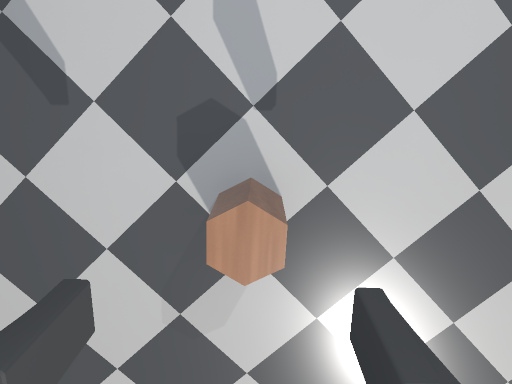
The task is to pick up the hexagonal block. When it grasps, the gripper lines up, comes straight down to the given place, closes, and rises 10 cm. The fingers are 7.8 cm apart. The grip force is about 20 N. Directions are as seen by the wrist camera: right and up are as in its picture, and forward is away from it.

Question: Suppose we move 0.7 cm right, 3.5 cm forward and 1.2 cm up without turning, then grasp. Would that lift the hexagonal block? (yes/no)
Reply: yes

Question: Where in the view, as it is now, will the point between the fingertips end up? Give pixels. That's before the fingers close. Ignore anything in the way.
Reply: (248, 252)

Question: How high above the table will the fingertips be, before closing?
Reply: 3.6 cm
